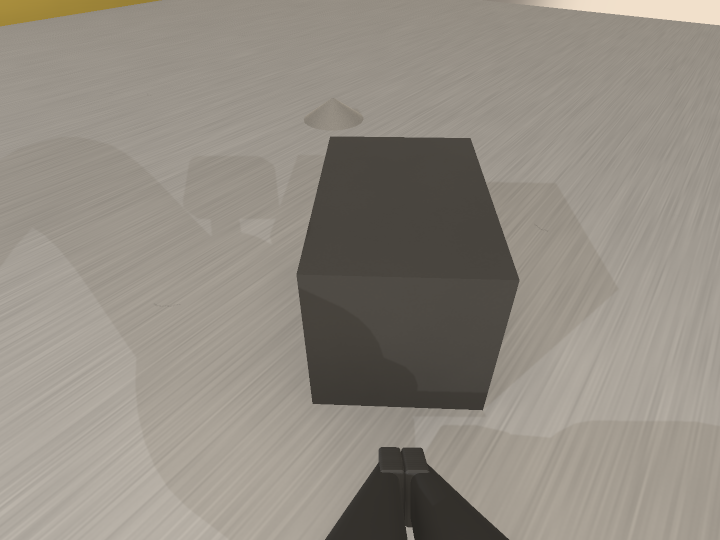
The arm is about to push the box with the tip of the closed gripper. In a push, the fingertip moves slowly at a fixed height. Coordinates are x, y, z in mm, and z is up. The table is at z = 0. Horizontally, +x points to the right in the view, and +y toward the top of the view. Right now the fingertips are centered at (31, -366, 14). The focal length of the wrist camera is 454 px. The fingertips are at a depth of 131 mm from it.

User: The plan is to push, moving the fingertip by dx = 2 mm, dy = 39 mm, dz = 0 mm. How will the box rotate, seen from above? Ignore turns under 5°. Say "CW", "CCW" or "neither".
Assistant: neither

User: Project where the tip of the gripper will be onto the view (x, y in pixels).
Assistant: (398, 364)

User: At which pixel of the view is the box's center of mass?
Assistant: (398, 259)

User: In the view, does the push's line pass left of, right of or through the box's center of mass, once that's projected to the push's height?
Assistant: Through it
